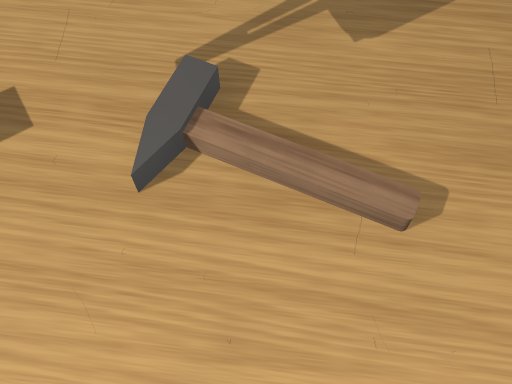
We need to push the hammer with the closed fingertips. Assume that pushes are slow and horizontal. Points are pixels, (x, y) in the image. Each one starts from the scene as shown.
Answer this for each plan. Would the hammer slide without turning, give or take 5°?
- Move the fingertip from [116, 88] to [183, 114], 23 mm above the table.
Yes.
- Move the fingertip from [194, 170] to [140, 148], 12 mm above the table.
No.
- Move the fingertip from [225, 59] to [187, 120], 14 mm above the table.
Yes.
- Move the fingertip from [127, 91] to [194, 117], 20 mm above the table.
Yes.
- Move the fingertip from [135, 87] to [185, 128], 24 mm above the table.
No.
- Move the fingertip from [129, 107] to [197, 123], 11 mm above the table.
Yes.
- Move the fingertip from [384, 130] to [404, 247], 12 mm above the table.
No.
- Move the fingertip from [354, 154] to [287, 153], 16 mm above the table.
No.
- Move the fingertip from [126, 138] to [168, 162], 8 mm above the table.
No.
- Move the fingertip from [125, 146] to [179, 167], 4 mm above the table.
No.
